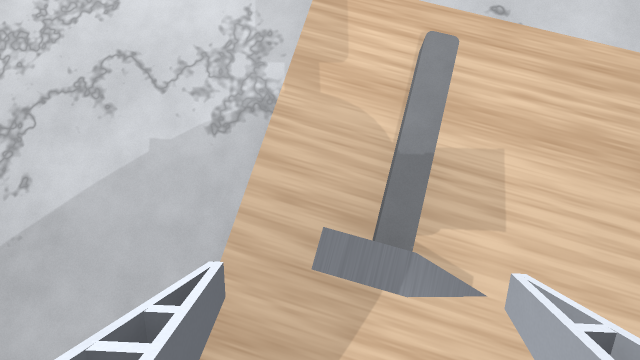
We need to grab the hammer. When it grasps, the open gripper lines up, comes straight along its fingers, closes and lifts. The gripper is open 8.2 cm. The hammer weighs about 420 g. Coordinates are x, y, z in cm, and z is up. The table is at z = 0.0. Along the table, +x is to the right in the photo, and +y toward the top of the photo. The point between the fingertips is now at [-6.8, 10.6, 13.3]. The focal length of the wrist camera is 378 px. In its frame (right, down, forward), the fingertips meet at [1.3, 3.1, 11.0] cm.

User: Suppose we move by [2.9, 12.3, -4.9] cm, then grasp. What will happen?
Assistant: The fingers miss it, and close on air.
